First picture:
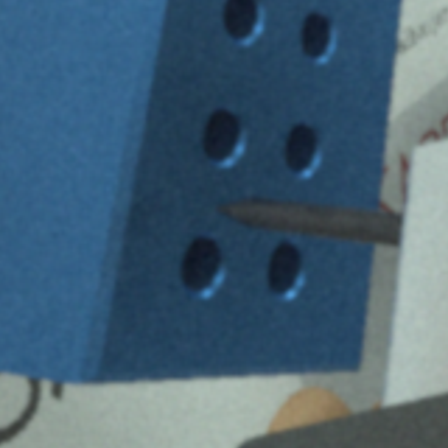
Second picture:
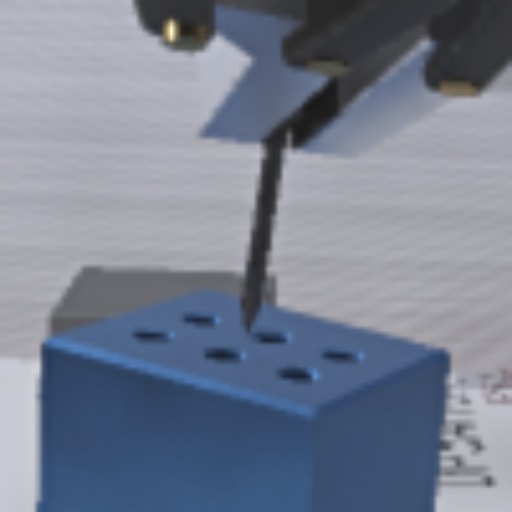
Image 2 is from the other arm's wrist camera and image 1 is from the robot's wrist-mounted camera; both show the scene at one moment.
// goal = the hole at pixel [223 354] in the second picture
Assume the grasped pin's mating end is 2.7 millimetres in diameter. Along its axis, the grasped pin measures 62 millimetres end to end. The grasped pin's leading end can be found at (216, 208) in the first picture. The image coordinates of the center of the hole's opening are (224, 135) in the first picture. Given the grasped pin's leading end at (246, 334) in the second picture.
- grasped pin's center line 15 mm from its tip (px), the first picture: (352, 224)
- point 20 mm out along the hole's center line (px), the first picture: (386, 139)
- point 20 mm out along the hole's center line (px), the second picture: (232, 212)
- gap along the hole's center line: 5.7 mm
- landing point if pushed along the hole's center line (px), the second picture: (244, 374)
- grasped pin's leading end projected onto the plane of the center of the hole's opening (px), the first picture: (172, 205)
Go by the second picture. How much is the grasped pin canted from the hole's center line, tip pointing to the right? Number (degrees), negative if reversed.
-5
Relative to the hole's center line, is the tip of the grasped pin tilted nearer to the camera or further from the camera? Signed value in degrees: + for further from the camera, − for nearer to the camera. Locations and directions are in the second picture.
-3
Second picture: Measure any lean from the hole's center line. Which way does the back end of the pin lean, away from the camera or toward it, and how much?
Away from the camera, 3 degrees.
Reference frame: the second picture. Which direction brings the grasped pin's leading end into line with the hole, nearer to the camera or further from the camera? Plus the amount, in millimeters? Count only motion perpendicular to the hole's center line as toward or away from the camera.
further, 8.2 mm
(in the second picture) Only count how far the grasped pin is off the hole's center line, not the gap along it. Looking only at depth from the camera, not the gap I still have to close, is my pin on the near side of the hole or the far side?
It's on the near side.
